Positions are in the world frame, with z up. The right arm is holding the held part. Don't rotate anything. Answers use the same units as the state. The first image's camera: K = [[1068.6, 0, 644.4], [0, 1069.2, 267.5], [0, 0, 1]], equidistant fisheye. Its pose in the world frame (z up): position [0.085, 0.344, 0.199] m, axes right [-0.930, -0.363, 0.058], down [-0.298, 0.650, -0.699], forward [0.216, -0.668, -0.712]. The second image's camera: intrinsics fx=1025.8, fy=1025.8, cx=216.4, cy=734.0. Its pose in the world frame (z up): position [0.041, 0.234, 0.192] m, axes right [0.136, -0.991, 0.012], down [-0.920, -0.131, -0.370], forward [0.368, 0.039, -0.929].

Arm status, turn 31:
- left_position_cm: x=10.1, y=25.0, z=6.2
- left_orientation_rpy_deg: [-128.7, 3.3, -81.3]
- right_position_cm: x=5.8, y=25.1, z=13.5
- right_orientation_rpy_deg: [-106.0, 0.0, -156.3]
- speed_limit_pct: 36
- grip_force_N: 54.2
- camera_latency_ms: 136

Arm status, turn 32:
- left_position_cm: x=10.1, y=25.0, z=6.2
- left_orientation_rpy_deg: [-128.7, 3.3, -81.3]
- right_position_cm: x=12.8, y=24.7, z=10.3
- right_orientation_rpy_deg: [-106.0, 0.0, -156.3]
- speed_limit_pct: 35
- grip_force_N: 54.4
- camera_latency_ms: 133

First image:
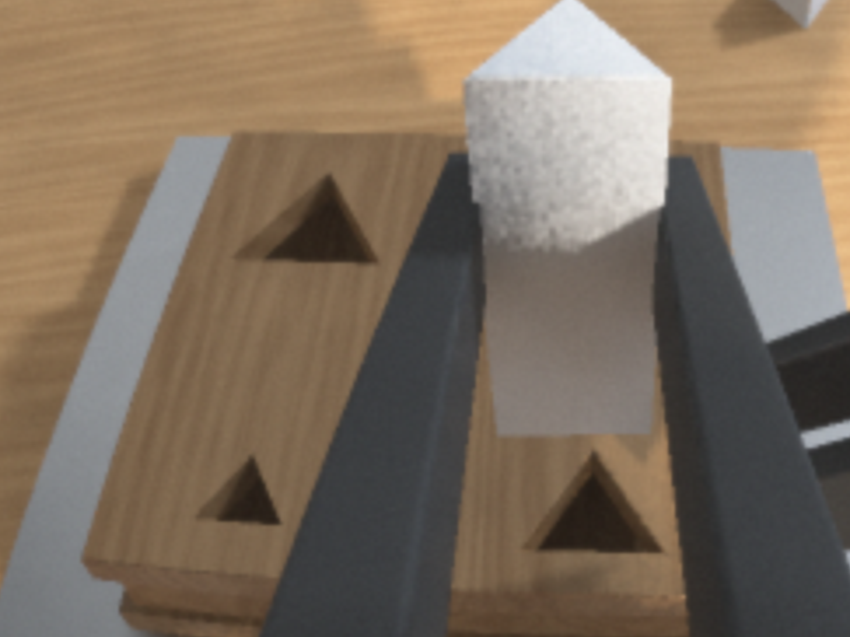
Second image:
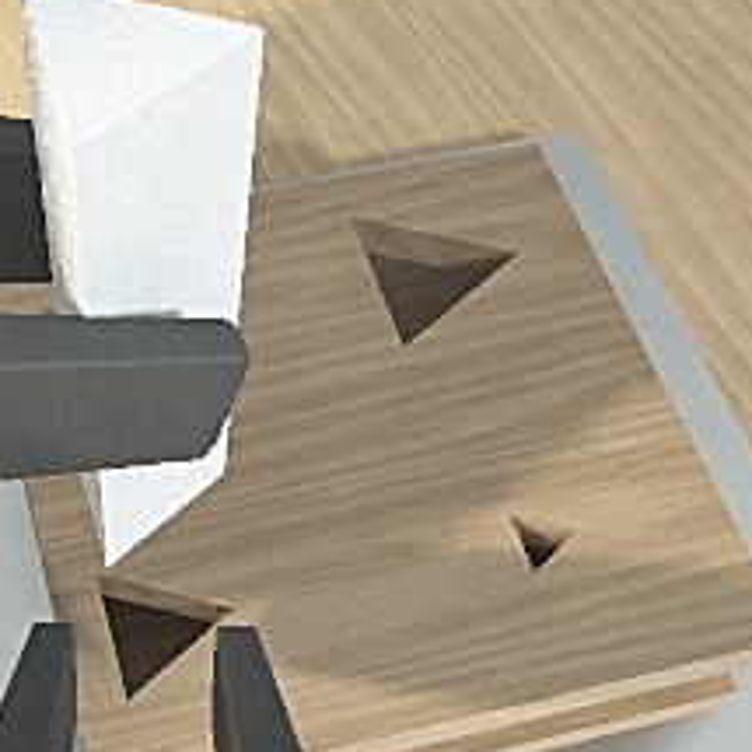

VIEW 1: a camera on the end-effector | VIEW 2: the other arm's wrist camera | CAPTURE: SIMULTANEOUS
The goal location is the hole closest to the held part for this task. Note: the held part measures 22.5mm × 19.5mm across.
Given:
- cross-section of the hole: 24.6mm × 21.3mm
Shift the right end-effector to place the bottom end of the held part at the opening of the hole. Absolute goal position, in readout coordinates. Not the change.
x=12.5, y=24.6, z=7.0
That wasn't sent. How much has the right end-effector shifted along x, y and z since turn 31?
x=7.0, y=-0.4, z=-3.2
